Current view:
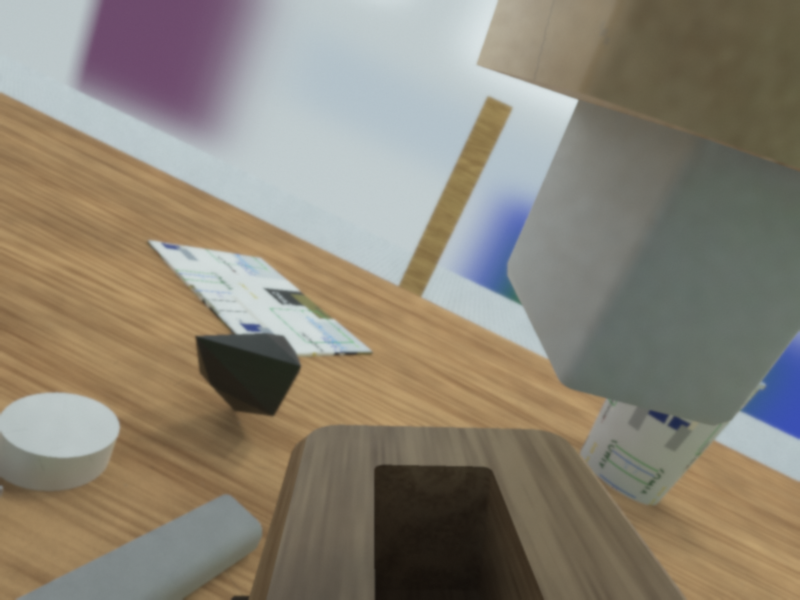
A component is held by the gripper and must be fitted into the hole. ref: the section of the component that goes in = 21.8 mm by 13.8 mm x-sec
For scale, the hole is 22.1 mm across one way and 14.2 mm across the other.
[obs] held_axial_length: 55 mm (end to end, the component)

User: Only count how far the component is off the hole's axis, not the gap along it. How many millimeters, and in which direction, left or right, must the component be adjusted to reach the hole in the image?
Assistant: 11.7 mm, left

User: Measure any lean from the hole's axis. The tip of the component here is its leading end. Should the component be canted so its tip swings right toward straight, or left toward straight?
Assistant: Right

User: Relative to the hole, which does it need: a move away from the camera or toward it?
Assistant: toward

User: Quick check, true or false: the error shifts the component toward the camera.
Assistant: False

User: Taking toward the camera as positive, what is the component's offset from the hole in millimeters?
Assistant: -3.8 mm

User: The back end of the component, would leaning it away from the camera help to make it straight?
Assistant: Yes
